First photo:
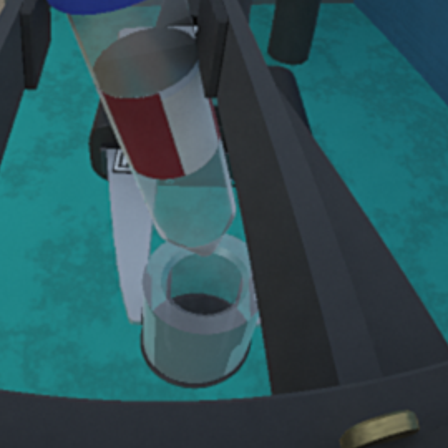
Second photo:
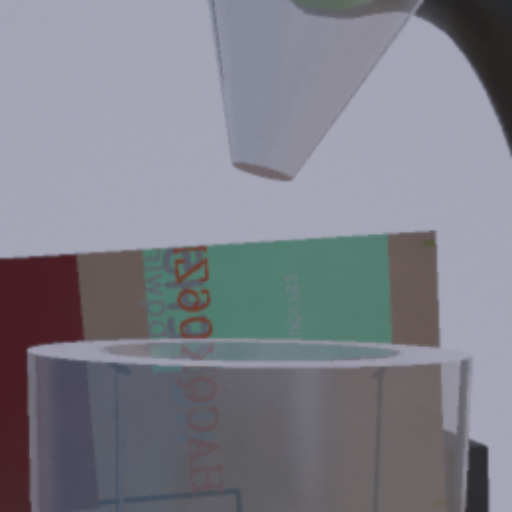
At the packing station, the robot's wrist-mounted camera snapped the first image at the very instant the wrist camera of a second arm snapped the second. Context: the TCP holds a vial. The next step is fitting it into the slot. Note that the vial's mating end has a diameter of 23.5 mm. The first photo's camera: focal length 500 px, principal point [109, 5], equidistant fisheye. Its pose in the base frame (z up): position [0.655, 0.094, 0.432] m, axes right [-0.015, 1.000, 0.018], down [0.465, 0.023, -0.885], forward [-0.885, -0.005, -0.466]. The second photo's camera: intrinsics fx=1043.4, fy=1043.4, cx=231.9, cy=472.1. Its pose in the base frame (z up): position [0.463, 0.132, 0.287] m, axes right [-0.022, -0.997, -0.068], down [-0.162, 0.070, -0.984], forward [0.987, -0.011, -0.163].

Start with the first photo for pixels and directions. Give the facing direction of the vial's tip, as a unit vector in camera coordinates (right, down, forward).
[0.29, 0.83, 0.47]
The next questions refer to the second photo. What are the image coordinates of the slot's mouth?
[249, 350]
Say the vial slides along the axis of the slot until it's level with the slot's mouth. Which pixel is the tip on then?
[259, 351]
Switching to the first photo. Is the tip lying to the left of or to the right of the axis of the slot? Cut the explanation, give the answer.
left
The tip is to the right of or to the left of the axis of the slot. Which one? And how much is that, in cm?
left, 0.1 cm
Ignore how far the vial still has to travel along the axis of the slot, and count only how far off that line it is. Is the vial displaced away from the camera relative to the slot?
Yes
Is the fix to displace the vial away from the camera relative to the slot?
No
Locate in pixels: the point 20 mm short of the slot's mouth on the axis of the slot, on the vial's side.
[210, 246]
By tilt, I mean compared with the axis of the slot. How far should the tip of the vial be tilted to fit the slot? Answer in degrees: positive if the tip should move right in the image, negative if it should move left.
-12.4°
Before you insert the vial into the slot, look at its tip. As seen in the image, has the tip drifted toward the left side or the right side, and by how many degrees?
The right side, 12.4 degrees
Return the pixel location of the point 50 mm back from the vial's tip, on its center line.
[173, 147]
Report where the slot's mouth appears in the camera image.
[205, 279]
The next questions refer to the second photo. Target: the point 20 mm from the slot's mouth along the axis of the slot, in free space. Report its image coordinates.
[252, 137]
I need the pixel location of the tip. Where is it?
[262, 171]
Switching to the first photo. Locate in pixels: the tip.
[206, 248]
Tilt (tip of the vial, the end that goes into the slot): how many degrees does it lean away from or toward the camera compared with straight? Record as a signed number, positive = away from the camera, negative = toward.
6.1°
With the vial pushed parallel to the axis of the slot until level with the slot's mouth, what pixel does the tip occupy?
[202, 275]
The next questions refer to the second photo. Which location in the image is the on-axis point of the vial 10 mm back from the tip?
[288, 64]
